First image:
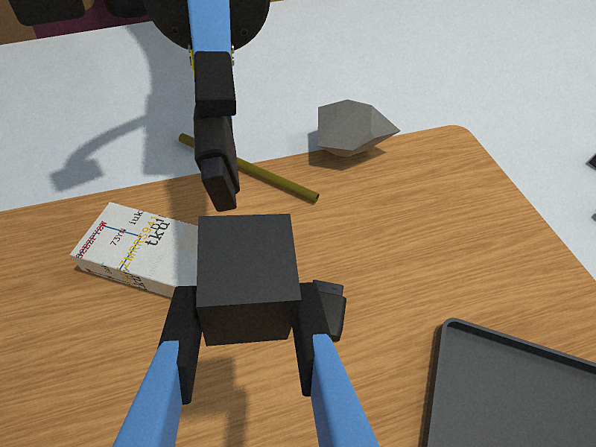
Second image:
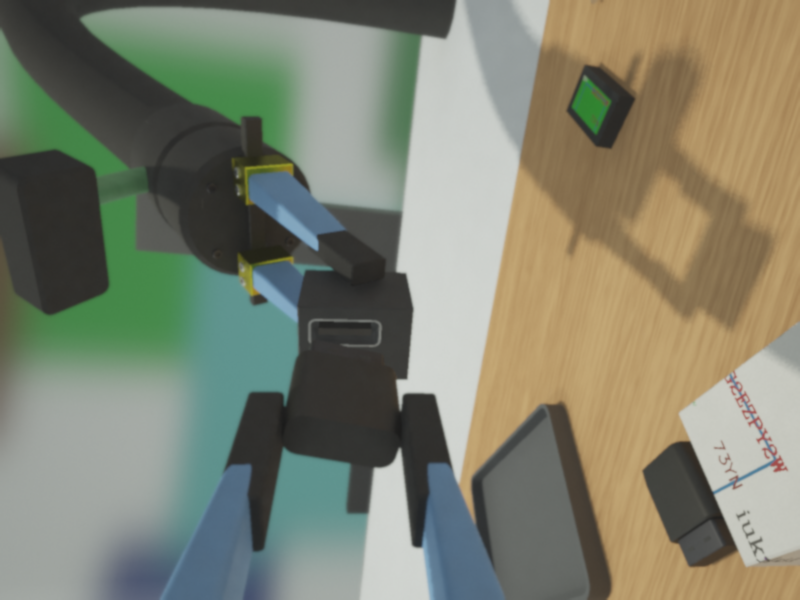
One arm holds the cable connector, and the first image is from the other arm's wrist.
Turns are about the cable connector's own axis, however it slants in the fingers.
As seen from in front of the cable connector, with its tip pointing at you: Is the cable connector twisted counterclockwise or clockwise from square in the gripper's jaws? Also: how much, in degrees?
Counterclockwise, 12.7°
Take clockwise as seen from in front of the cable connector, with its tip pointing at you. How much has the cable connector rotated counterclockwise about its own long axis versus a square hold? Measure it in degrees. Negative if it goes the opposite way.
12.7
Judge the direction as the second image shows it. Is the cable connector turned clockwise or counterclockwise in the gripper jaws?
Clockwise
